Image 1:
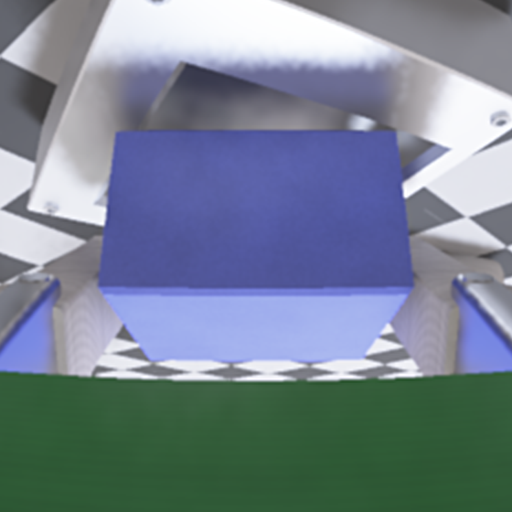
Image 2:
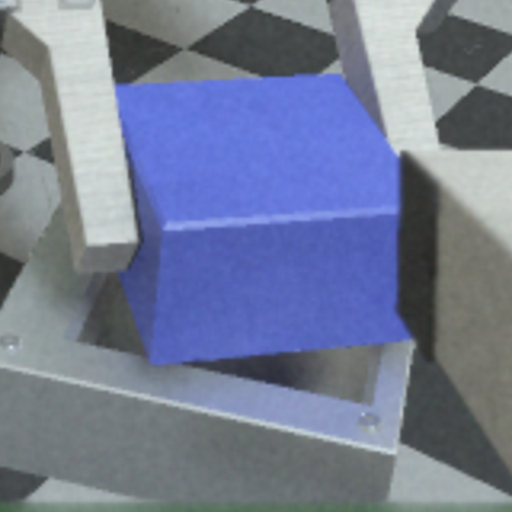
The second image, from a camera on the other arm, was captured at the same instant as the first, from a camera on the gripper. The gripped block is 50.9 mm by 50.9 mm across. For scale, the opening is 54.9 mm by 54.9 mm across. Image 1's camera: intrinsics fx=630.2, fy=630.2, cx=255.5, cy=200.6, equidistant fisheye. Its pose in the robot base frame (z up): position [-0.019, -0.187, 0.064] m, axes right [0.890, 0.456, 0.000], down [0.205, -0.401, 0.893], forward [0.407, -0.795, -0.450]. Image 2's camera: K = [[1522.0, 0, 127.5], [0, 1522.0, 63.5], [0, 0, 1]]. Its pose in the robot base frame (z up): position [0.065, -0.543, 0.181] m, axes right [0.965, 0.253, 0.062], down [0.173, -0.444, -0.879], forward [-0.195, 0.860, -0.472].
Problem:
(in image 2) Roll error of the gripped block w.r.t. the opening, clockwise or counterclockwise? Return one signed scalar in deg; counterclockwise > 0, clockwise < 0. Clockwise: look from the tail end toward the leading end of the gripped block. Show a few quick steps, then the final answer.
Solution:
Across its leading end, its midline runs from [125, 285] to [359, 265]
Matched to the opening, that would run from [126, 251] to [366, 300]
So it's rolled about 27° counterclockwise
So: 27

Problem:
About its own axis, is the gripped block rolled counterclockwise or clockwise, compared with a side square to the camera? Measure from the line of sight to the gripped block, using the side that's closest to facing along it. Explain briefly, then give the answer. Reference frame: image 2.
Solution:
Across its leading end, its midline runs from [125, 285] to [359, 265]
Square to the camera, that would run from [123, 259] to [367, 291]
So it's rolled about 20° counterclockwise
So: Counterclockwise

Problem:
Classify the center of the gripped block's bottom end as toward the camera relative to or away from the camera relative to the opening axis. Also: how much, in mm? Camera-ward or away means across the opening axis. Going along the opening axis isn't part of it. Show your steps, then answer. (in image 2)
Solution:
Image 2: leading end at [244, 275], opening at [244, 282]
Image 1: leading end at [255, 192], opening at [258, 178]
Let g be the gap along the axis, d the offset away from image 2's camera, and s the offset to the right in image 2
s ≈ 0.0 mm
In image 2 it looks 1.3 mm out along the axis: 0.81 g + 0.59 d = 1.3
In image 1 it looks 3.0 mm out along the axis: 0.88 g - 0.45 d + 0.17 s = 3.0
Solving: g = 2.7 mm, d = -1.5 mm
So: 1.5 mm toward
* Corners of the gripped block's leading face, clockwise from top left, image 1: [122, 130], [389, 130], [353, 237], [158, 237]
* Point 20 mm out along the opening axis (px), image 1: [258, 265]
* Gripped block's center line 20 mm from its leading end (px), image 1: [255, 280]
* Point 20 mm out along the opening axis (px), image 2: [254, 199]
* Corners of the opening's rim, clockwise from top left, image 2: [145, 186], [393, 235], [362, 397], [75, 334]
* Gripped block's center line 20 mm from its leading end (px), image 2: [254, 191]
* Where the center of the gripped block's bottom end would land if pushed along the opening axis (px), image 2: [243, 286]
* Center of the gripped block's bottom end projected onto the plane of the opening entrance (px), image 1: [255, 181]

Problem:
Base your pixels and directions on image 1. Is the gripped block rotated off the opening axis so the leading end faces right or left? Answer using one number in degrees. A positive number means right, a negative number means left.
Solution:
0
